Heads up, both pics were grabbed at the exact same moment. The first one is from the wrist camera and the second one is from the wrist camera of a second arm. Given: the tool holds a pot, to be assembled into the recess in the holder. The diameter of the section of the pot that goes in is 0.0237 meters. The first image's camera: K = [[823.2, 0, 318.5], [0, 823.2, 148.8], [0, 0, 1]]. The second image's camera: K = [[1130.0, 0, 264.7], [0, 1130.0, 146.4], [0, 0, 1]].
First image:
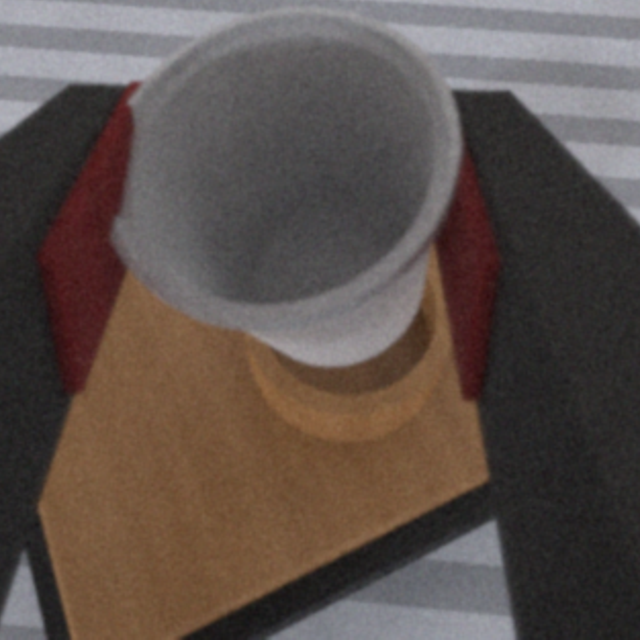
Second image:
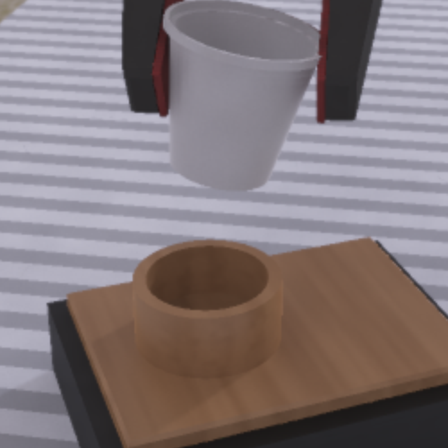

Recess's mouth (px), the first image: (348, 307)
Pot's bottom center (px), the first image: (335, 279)
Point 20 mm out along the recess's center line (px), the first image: (352, 254)
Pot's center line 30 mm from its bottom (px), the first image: (283, 166)
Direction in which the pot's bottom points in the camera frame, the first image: [0.20, 0.52, 0.83]
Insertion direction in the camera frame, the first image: [0.00, 0.54, 0.84]
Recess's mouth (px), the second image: (207, 276)
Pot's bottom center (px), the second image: (219, 166)
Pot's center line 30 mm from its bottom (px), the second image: (244, 45)
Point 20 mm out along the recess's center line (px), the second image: (205, 201)
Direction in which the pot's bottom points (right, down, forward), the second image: [-0.20, 0.89, 0.41]
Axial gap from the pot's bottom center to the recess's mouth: 26 mm
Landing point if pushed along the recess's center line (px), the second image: (221, 262)
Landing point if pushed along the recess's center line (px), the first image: (333, 345)
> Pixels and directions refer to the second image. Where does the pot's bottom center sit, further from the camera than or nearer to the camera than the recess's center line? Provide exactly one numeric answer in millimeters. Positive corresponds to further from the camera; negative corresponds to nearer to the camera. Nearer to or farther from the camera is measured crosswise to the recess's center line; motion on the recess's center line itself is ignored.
6
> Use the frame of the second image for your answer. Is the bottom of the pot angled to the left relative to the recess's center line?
Yes
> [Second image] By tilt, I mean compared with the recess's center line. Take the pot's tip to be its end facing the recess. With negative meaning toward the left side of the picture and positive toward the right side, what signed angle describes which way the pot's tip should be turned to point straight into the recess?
+11°
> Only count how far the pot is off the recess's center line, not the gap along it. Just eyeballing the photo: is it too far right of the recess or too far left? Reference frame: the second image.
It's too far right.
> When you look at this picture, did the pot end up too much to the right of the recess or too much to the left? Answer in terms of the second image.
right
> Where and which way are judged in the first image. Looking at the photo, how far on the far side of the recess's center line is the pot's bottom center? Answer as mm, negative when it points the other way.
-7
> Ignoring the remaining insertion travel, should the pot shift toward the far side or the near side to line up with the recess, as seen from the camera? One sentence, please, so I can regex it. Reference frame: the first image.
It should shift toward the far side.
